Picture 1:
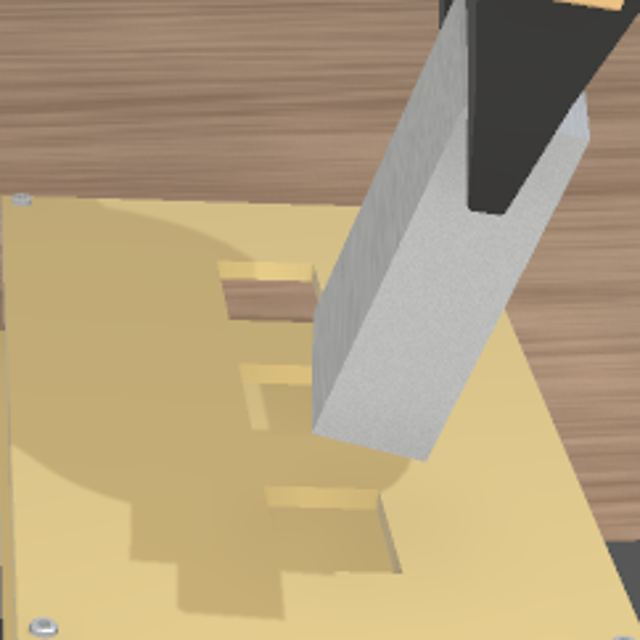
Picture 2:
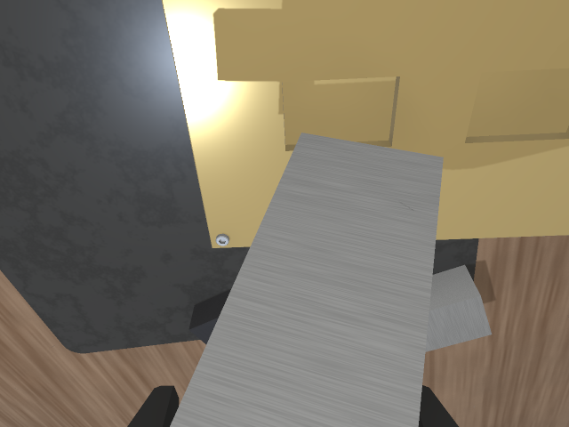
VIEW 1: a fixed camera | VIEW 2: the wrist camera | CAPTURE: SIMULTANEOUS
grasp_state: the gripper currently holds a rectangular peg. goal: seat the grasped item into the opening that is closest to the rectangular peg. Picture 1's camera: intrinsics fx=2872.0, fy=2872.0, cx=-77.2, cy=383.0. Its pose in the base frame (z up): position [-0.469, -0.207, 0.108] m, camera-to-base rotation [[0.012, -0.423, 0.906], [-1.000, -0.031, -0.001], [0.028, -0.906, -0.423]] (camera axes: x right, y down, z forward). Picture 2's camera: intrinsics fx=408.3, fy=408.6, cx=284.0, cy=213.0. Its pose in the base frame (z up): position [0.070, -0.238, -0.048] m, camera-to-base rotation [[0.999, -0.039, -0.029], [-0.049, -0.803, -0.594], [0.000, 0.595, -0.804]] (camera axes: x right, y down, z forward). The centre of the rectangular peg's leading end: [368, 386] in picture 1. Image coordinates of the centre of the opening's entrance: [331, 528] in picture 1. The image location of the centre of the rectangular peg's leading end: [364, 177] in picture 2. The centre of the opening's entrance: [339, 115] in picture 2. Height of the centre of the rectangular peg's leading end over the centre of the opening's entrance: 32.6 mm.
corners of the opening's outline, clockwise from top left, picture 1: [263, 485], [378, 489], [402, 573], [281, 569]
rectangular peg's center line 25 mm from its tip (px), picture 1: [408, 302]
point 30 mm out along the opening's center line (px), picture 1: [343, 404]
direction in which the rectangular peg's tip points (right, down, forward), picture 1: [-0.23, 0.70, 0.67]
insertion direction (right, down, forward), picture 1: [-0.03, 0.91, 0.42]
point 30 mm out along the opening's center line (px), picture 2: [350, 157]
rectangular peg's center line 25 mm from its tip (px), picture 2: [346, 243]
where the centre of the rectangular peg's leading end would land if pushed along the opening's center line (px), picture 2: [350, 129]
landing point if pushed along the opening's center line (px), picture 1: [354, 520]
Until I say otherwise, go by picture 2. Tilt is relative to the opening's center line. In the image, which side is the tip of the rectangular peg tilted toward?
Right
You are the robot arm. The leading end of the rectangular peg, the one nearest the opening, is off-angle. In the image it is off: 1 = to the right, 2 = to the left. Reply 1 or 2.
1
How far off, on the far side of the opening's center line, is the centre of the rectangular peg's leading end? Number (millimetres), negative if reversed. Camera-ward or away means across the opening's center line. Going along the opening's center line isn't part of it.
+6
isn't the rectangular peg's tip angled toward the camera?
yes
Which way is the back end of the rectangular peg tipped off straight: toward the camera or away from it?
The back end is tipped away from the camera.
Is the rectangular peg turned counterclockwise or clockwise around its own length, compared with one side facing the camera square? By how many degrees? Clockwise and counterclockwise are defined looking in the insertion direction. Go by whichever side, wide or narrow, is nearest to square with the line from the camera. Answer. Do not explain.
counterclockwise, 4°
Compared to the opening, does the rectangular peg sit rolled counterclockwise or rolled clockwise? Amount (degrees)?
clockwise, 3°
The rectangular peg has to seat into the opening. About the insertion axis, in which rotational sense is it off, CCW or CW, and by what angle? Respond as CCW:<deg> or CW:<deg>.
CW:3
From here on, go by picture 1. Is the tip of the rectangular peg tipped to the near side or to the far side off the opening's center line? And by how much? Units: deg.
far side, 16°
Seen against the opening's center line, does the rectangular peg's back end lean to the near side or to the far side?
near side
